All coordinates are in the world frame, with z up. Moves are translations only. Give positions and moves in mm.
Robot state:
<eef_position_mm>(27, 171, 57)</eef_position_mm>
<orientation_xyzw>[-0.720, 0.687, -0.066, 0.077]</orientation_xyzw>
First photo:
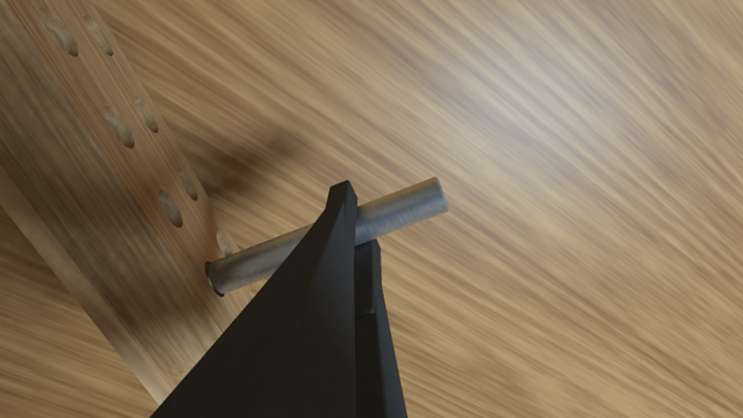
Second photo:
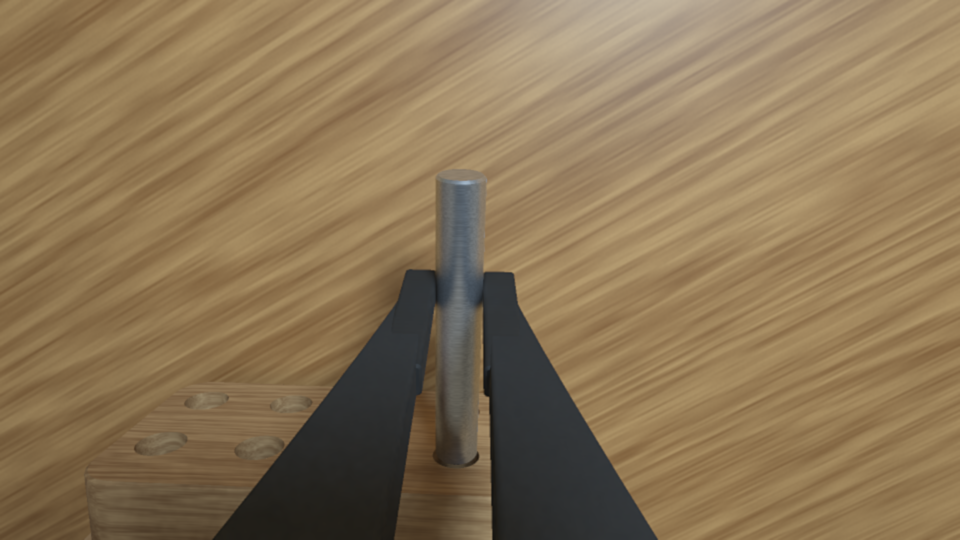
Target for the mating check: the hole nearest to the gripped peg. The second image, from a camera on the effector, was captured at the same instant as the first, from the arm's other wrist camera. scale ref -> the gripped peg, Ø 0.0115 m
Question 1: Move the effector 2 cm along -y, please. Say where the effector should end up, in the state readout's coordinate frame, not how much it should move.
(27, 151, 57)
